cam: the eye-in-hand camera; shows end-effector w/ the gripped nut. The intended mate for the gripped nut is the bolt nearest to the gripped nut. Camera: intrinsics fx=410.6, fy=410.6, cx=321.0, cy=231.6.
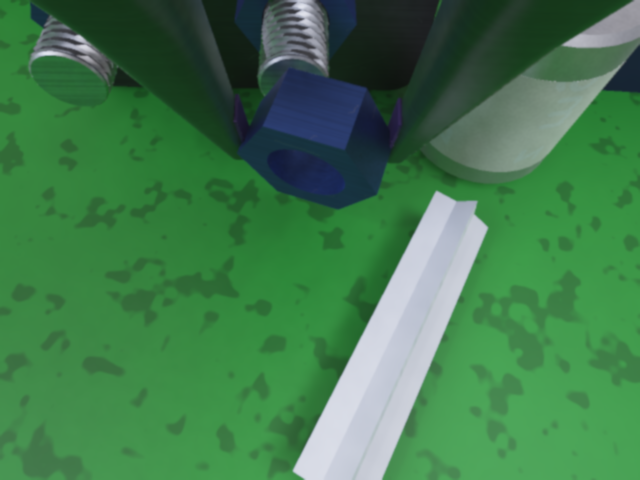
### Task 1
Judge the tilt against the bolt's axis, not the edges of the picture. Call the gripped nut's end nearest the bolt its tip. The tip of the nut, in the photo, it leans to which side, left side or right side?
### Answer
right

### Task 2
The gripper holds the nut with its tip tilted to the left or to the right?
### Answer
The tip is tilted to the right.

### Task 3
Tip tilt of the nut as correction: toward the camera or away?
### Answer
As correction, the tip should be tilted 7° away from the camera.

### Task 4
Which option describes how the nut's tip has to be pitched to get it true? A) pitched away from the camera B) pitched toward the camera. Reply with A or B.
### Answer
A

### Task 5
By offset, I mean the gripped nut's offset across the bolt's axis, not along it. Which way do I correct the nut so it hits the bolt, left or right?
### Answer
left

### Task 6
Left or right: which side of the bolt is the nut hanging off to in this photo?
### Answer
right
